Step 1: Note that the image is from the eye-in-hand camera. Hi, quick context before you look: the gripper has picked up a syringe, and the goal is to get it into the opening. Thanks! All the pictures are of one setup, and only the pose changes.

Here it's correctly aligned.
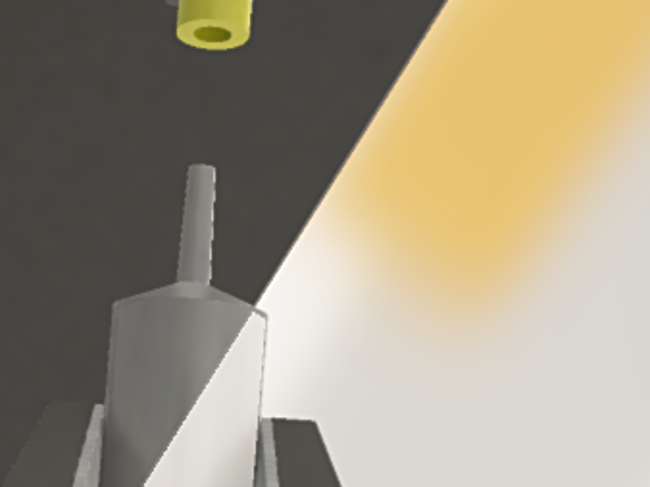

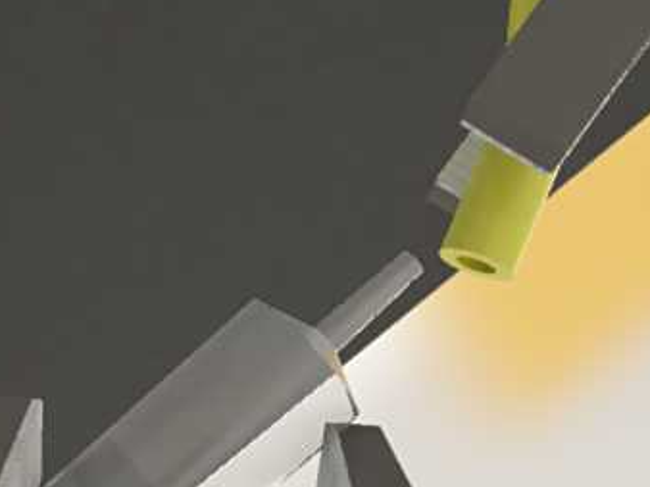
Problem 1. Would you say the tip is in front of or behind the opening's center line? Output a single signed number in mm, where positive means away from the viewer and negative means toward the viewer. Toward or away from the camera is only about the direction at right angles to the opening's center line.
+3.3
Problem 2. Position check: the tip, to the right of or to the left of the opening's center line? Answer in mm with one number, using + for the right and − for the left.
-6.5
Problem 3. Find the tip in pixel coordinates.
(413, 261)
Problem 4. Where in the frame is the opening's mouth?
(475, 265)
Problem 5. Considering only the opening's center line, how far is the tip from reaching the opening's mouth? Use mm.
1.1 mm

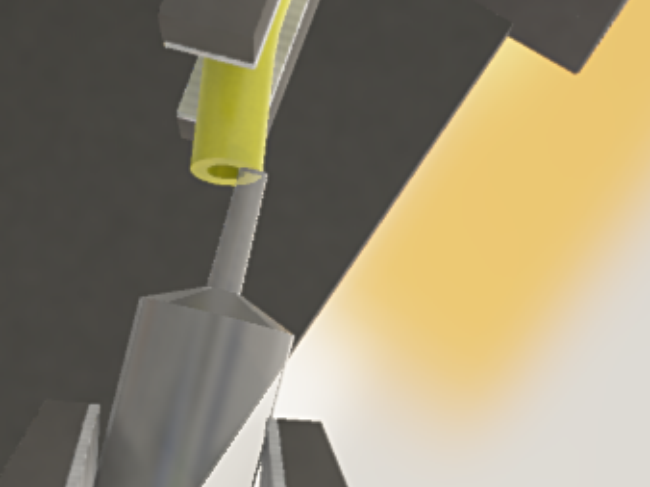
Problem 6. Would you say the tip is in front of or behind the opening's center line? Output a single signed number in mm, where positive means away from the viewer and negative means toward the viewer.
-5.7
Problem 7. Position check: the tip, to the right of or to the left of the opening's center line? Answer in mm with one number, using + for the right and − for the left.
+3.1
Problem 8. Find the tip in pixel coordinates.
(253, 171)
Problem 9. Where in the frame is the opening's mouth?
(226, 172)
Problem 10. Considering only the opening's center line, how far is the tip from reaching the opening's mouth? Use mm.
1.8 mm

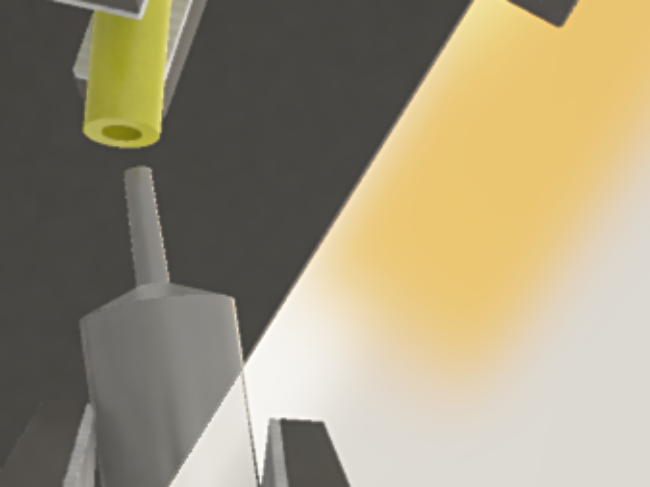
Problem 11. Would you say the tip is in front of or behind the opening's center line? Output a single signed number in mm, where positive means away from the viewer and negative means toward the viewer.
+7.5
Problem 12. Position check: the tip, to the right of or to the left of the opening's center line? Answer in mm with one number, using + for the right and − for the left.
+2.1
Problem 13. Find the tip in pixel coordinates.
(137, 171)
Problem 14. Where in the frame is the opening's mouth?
(121, 133)
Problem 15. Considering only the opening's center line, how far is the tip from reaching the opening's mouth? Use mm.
1.5 mm

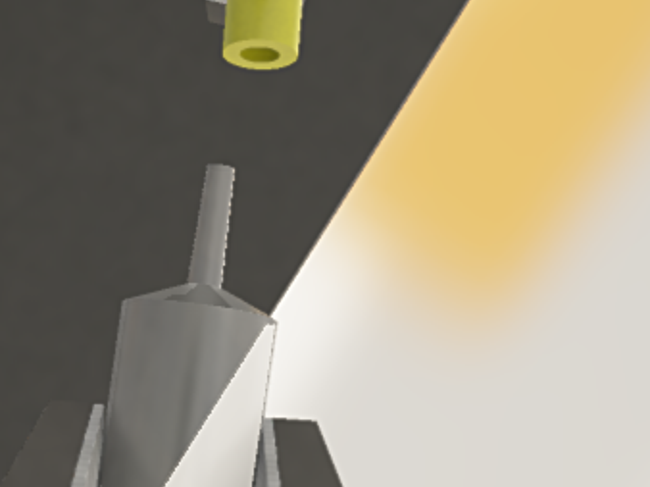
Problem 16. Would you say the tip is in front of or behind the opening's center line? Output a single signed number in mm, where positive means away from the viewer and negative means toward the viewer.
+2.1
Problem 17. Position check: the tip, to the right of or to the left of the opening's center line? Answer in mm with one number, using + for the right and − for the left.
-3.4
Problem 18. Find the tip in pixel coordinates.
(220, 167)
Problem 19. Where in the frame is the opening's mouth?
(259, 54)
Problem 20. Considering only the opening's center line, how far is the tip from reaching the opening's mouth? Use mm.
12.4 mm

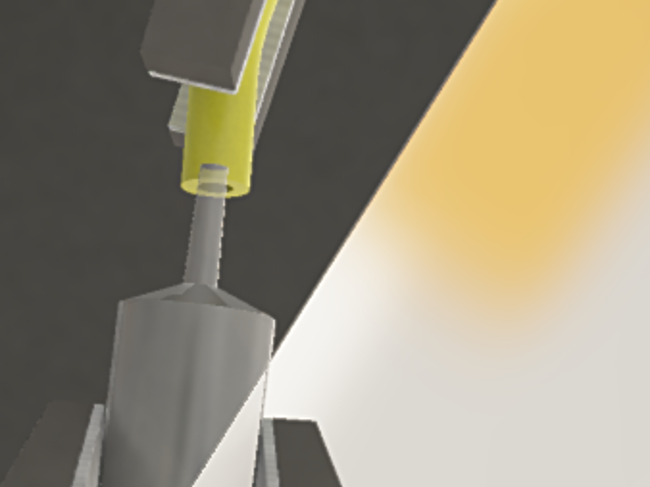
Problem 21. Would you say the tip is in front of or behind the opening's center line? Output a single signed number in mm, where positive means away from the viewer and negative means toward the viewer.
-9.6
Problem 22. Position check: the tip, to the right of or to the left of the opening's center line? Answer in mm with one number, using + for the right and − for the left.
-0.3
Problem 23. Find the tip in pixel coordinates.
(214, 167)
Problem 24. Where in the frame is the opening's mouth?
(215, 187)
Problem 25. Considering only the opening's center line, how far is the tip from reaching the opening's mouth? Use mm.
0.2 mm

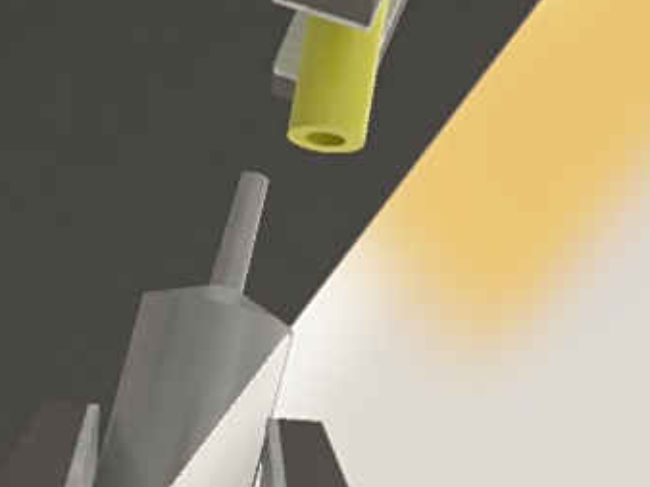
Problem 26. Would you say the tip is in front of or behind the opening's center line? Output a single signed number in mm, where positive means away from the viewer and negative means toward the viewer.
+5.8
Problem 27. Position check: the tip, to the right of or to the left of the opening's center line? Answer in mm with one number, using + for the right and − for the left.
-7.0
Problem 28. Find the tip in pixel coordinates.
(255, 176)
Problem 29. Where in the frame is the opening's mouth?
(325, 139)
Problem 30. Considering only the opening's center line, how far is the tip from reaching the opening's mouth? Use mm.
3.5 mm

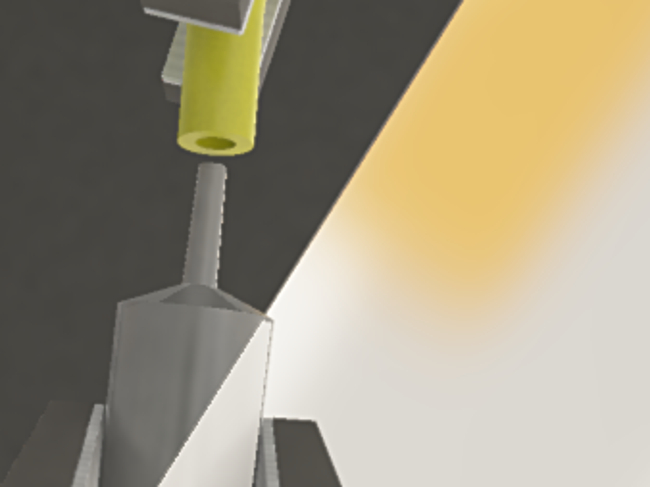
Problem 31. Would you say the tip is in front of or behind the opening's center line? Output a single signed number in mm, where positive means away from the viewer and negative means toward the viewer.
+3.3
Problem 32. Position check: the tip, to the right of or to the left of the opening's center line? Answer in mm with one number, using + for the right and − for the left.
-0.1
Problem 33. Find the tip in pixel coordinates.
(212, 166)
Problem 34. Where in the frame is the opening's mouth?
(215, 143)
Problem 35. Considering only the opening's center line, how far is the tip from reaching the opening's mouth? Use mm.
1.5 mm
